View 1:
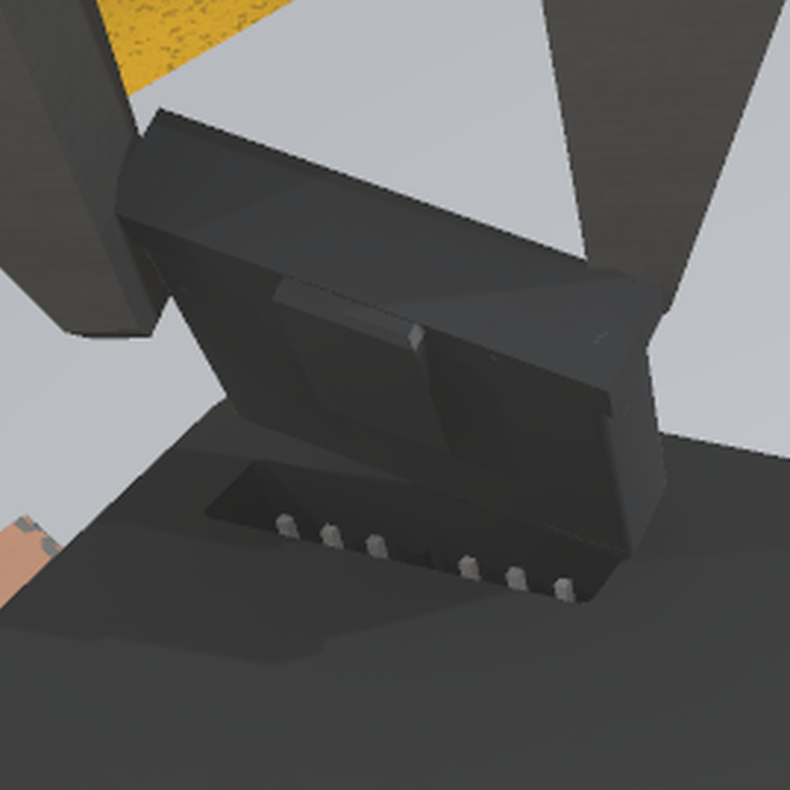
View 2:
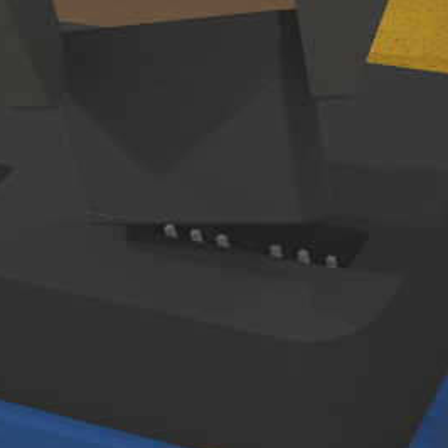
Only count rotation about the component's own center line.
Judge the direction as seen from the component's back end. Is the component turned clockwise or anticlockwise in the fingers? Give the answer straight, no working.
Clockwise
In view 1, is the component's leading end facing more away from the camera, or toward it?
Away
